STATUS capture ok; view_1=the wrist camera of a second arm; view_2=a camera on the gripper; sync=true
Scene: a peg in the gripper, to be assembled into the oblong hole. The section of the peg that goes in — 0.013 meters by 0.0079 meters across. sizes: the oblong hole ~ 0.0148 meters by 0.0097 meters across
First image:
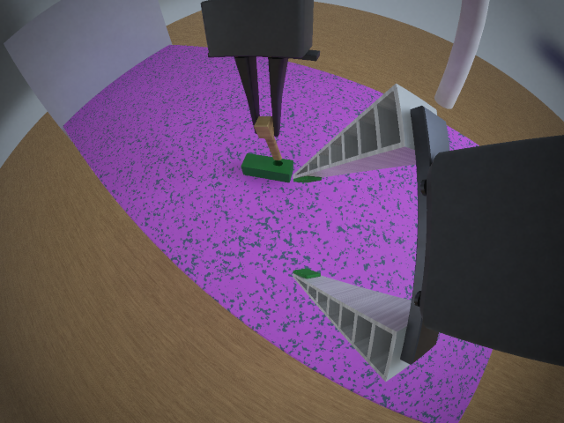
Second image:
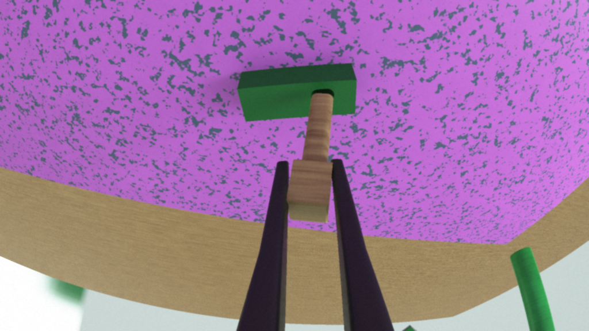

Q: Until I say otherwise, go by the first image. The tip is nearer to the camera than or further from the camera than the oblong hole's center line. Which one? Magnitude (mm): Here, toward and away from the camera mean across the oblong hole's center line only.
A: further, 3.2 mm
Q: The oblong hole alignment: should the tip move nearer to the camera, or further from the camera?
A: nearer
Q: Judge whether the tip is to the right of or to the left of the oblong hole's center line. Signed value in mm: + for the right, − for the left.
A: 0.7
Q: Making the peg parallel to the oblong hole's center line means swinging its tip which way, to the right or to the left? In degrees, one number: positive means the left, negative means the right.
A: 10
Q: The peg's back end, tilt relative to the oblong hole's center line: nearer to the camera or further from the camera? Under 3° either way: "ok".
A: ok
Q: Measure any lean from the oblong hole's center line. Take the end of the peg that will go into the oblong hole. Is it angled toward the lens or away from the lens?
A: Away from the lens
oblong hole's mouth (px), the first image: (277, 163)
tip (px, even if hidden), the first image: (277, 158)
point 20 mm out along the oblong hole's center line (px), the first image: (276, 153)
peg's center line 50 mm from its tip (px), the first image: (268, 135)
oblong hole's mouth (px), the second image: (322, 95)
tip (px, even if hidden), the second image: (322, 97)
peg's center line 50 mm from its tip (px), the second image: (314, 166)
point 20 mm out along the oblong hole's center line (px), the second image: (325, 115)
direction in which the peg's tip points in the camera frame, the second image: [0.14, -0.81, 0.56]
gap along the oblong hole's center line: 6.9 mm
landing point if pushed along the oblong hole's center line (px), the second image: (321, 91)
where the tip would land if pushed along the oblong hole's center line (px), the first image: (278, 161)
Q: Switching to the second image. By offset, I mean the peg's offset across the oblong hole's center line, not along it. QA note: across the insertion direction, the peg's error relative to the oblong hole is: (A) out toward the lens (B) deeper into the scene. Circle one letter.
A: A
